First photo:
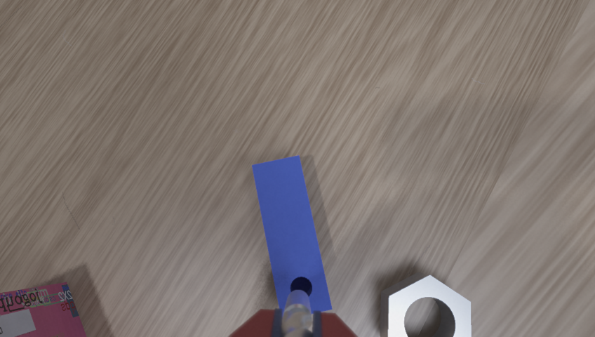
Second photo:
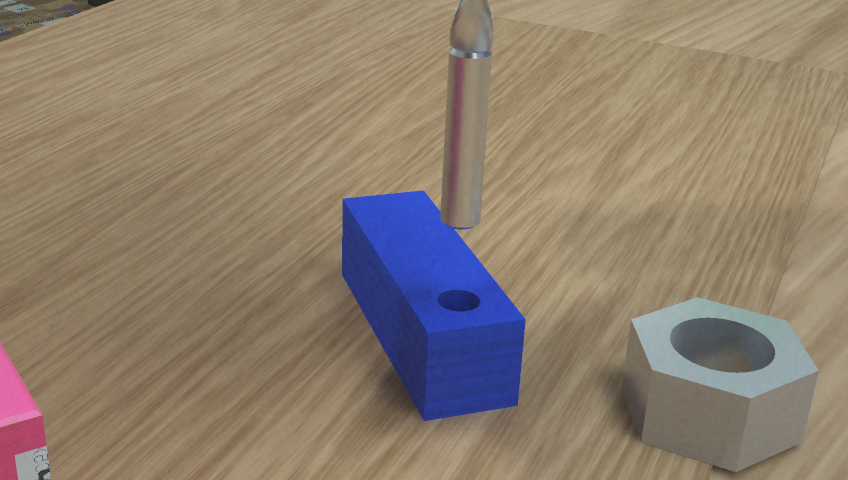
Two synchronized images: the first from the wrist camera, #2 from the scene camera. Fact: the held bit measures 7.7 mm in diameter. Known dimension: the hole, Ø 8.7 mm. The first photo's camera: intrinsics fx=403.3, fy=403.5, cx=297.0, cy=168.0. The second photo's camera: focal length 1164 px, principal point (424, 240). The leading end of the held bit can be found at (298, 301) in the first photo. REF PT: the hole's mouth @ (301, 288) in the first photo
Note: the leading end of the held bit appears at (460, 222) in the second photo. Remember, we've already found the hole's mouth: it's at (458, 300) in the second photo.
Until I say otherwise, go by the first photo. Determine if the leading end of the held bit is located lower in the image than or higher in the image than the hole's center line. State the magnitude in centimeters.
lower, 0.24 cm

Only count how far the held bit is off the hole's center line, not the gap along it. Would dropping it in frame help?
No

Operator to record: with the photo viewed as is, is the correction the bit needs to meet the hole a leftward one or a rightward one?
Rightward
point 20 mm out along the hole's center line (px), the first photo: (301, 294)
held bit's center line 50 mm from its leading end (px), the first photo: (296, 332)
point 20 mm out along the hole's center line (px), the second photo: (464, 209)
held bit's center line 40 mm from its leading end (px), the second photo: (472, 16)
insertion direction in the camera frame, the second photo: [-0.04, 0.89, 0.45]
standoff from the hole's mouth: 1.85 cm
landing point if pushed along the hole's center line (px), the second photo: (455, 306)
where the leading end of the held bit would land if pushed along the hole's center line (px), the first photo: (298, 294)

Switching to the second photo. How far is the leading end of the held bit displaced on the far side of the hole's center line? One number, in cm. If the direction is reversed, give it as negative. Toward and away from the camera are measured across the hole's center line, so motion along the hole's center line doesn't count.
-0.25

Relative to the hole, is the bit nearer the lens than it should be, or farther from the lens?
Nearer
